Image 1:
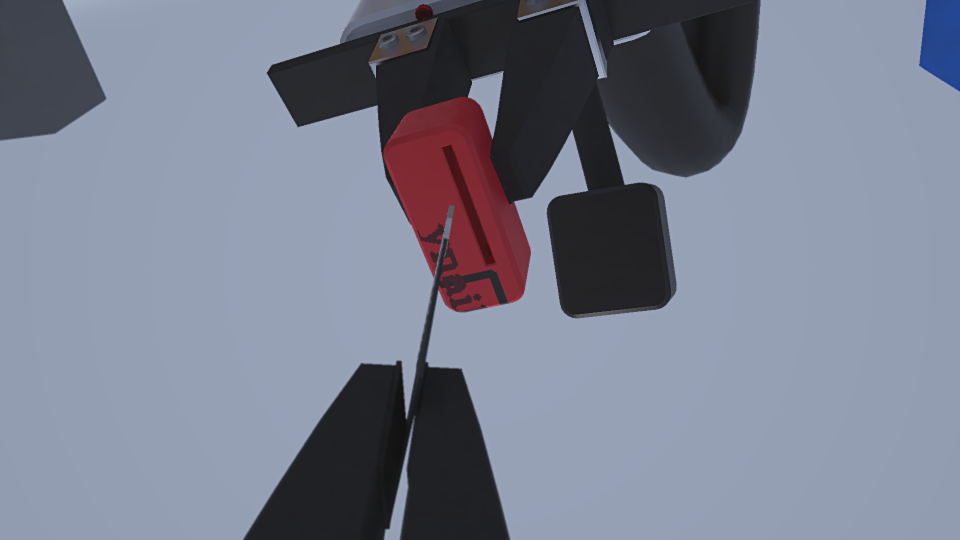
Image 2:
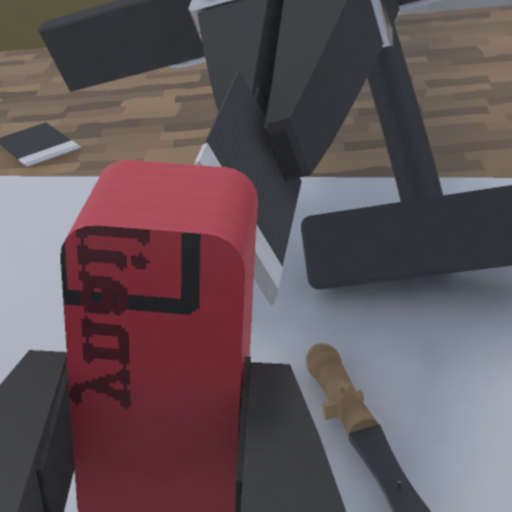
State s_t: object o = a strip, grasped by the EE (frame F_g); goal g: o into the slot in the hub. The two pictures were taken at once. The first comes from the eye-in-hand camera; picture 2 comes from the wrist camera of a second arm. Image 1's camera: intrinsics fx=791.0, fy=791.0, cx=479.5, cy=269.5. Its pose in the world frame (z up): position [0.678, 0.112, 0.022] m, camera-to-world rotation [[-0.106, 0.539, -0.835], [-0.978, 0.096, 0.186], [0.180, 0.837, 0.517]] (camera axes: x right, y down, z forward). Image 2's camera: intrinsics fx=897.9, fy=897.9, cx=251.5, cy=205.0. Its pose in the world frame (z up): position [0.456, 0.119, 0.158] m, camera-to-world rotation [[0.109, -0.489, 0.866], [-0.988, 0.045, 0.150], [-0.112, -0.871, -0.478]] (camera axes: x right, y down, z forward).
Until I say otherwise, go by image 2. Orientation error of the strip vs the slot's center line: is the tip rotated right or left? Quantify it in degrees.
3° left
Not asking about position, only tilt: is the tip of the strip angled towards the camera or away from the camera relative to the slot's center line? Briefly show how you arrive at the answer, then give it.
Tip at (233, 241)
30 mm back along its center line: (262, 152)
If it were straight, that would be at (250, 159)
The difference has a component of 9.8 px towards the camera
At about 5.04 px/mm, that's 9.8 / 5.04 = 1.9 mm
Its rear end leans asin(1.9 / 30) = 4° that way, so its tip points away from the camera
Answer: away
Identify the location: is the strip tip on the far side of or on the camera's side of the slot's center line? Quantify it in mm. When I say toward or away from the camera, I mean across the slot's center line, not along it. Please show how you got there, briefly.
Image 2: tip at (233, 241), slot at (210, 338)
Image 1: tip at (437, 272), slot at (469, 207)
Let g be the gap along the axis, d the offset away from image 2's camera, and s the offset to the right in image 2
s ≈ 0.3 mm
In image 2 it looks 14.9 mm out along the axis: 0.6 g - 0.8 d = 14.9
In image 1 it looks -1.6 mm across the axis (right is positive): -0.7 d + 0.71 s = -1.6
Solving: g = 28.3 mm, d = 2.6 mm
Answer: 2.6 mm to the far side
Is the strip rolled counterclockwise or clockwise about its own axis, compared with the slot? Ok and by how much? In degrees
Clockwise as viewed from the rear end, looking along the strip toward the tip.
31° clockwise
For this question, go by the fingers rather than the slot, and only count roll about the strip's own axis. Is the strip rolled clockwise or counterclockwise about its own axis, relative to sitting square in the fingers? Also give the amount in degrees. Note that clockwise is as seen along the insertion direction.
11° clockwise
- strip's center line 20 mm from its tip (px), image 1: (423, 349)
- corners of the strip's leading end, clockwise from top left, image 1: (449, 206), (454, 207), (427, 331), (422, 330)
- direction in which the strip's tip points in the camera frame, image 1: [0.06, -0.54, 0.84]
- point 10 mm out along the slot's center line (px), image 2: (220, 294)
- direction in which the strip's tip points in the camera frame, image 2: [-0.16, 0.50, -0.85]
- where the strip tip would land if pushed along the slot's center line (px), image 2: (209, 355)
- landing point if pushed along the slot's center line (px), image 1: (464, 196)
